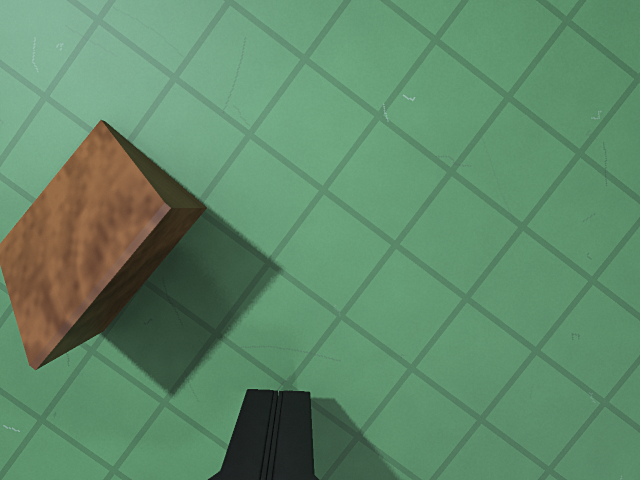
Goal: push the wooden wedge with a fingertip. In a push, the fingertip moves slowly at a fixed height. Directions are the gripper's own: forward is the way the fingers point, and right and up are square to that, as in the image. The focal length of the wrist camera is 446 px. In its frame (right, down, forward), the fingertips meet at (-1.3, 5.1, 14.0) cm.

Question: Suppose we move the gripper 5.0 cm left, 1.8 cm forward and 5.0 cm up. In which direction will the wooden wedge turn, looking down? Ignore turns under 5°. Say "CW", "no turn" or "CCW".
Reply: CCW
